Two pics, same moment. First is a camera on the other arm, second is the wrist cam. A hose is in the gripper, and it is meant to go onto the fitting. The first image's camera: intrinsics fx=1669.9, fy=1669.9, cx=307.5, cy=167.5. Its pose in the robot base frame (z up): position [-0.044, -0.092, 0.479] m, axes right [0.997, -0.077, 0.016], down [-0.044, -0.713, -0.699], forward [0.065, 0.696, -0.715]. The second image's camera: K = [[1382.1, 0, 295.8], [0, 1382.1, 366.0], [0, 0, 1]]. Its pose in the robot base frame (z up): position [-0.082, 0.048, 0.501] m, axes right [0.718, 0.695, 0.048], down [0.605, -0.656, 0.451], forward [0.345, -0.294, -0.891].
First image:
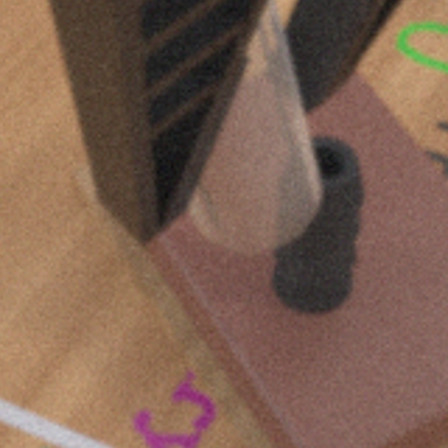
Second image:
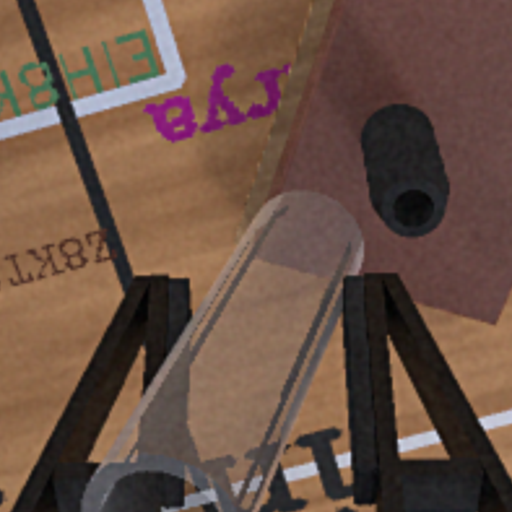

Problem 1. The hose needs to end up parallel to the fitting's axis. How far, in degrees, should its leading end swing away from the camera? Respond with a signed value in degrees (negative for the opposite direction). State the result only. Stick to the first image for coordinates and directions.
-9

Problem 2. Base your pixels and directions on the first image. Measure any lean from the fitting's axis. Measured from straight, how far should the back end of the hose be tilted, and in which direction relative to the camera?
9°, away from the camera

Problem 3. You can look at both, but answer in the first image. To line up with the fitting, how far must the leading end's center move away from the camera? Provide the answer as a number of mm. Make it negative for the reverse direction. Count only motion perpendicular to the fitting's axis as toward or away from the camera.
10.0

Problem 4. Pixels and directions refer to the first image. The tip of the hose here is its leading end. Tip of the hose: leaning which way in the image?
Right

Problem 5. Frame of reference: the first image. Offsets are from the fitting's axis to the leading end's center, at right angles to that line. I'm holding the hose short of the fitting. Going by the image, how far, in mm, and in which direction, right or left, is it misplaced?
6.3 mm, left

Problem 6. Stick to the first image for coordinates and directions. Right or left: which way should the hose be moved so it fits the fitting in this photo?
right

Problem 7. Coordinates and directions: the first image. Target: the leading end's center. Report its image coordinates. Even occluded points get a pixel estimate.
(255, 196)

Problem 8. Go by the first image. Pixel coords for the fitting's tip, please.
(324, 162)

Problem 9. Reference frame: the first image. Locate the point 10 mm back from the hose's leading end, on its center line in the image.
(238, 139)

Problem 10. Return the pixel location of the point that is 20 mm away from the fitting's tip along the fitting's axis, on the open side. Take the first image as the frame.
(338, 19)

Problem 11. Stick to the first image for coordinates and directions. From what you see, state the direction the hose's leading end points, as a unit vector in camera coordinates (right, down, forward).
[0.13, 0.52, 0.84]

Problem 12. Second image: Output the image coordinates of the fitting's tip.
(413, 208)

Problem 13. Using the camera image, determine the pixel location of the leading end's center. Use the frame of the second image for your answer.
(307, 244)

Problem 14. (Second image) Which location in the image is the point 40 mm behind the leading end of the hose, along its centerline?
(205, 440)

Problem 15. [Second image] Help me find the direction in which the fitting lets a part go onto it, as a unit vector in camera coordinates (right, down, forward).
[-0.02, -0.52, 0.85]

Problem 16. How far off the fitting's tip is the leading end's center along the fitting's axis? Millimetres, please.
5.9 mm

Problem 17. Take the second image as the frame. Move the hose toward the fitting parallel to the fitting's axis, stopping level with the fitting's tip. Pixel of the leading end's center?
(305, 220)

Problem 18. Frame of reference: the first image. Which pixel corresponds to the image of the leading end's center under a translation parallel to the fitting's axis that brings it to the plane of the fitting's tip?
(253, 235)
